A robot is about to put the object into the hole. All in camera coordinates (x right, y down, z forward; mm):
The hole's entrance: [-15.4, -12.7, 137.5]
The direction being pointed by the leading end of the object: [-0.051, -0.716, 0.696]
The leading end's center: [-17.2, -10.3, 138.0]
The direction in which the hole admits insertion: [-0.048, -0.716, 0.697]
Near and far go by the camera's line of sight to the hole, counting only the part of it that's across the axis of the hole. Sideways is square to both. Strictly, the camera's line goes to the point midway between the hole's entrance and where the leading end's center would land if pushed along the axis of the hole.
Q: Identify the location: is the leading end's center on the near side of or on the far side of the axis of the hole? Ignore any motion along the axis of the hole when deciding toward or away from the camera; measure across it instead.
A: Far side
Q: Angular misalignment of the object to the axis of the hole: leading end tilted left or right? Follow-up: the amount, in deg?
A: 0°
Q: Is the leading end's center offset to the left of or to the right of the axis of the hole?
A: Left
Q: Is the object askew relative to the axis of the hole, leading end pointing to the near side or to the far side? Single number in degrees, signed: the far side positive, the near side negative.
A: 0
